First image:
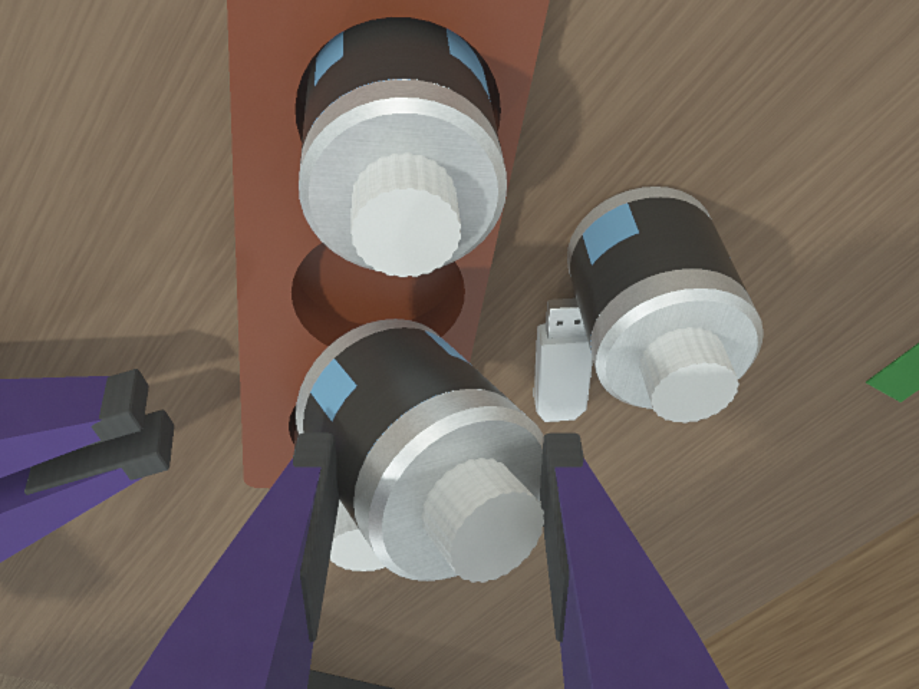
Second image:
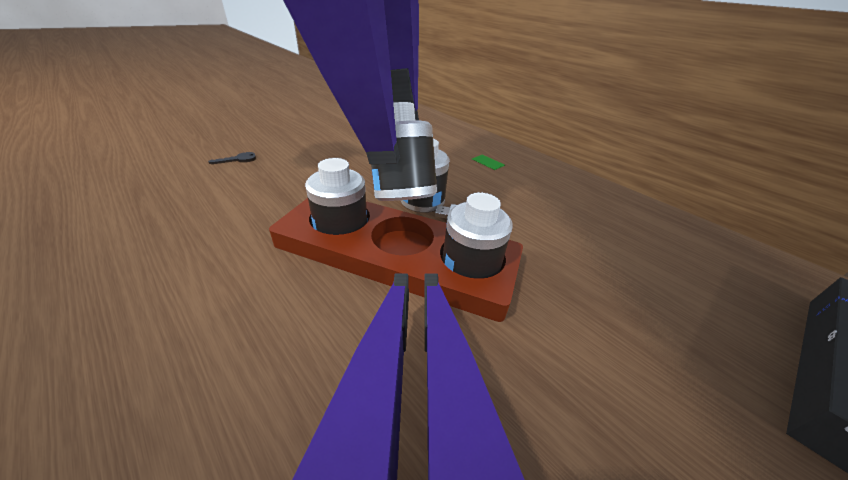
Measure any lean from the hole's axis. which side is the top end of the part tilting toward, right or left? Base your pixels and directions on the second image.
left
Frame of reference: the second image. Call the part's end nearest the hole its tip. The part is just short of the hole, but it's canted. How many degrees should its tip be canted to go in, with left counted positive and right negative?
+7°
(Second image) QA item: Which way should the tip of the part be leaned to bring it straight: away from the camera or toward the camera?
The tip should be leaned 27° away from the camera.
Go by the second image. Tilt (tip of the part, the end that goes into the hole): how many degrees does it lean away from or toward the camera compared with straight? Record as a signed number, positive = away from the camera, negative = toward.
-27°
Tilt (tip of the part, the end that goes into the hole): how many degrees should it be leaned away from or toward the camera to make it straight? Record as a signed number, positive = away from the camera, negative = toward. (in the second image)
27°
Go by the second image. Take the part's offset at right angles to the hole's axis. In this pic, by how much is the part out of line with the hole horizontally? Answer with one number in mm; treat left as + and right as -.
-2 mm
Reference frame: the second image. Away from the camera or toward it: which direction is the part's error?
Toward the camera.
